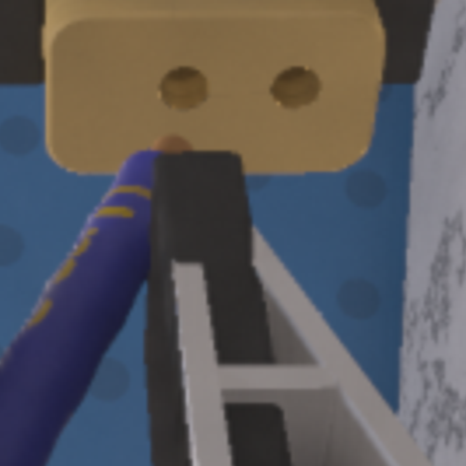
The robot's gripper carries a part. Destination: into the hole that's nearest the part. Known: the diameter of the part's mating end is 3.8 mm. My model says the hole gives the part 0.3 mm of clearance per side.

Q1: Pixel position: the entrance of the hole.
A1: (184, 88)
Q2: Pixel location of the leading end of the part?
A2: (175, 153)
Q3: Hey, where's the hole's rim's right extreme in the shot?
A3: (209, 85)
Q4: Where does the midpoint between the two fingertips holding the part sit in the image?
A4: (55, 257)
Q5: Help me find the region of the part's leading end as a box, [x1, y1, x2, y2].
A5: [153, 133, 196, 172]
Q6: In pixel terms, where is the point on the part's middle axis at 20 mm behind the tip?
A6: (91, 295)
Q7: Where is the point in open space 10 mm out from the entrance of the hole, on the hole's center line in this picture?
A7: (193, 155)
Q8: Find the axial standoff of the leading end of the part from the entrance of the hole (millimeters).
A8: 9.1
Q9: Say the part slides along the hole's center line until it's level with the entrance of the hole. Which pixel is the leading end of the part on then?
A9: (168, 93)
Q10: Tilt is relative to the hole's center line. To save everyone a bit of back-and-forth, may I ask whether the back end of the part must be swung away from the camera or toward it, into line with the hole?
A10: Away
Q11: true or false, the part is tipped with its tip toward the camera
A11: false
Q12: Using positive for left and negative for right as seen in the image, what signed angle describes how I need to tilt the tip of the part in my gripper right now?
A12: 21°
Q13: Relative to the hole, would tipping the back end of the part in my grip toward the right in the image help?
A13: Yes
